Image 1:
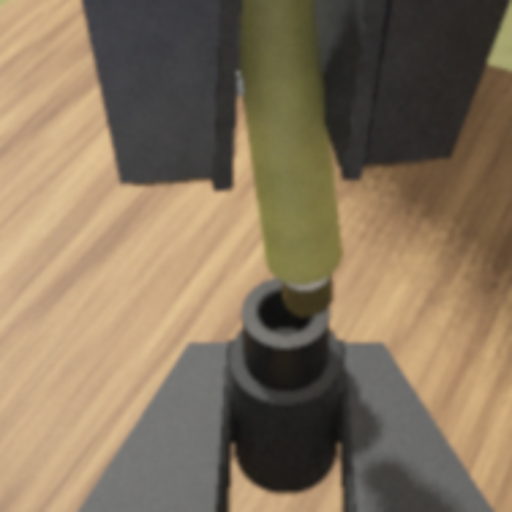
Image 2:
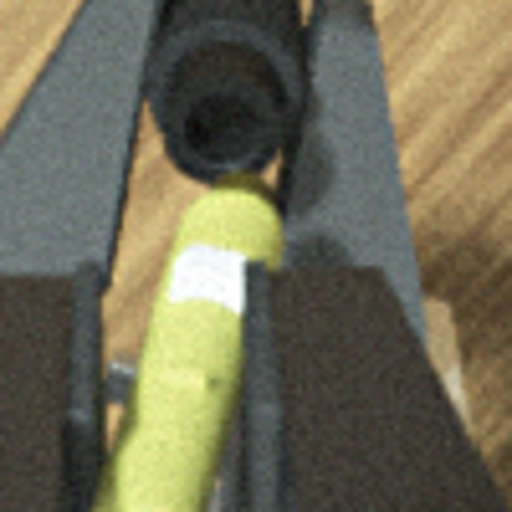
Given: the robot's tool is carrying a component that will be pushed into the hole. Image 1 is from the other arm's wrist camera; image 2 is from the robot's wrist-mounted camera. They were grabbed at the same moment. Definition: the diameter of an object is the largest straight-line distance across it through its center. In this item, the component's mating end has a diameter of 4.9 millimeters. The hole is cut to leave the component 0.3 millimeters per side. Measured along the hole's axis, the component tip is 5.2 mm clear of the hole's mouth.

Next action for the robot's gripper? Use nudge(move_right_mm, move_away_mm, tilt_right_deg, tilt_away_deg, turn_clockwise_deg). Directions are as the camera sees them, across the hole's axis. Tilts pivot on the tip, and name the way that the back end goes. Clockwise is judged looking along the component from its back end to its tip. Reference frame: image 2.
nudge(-1.9, -2.9, 6, -1, 0)
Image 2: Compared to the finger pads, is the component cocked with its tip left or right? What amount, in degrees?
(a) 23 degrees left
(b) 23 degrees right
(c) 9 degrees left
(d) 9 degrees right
d
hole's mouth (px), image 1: (285, 310)
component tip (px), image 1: (309, 297)
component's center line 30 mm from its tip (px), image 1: (277, 51)
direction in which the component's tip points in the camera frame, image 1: [0.10, 0.77, 0.64]
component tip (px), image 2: (243, 200)
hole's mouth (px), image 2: (221, 132)
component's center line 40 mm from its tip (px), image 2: (152, 501)
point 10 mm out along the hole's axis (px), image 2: (216, 188)
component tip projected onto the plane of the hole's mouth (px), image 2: (245, 170)
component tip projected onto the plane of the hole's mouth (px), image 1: (308, 332)
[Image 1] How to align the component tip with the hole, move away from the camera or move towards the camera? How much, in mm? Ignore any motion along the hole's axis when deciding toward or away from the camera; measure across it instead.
away, 2.7 mm
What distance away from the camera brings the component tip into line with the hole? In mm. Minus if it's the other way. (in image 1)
2.7
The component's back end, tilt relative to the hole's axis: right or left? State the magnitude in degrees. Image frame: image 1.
left, 6 degrees
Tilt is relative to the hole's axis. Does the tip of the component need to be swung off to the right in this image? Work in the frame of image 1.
No.
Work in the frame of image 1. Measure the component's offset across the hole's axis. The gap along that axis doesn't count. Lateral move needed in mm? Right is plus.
-2.3 mm
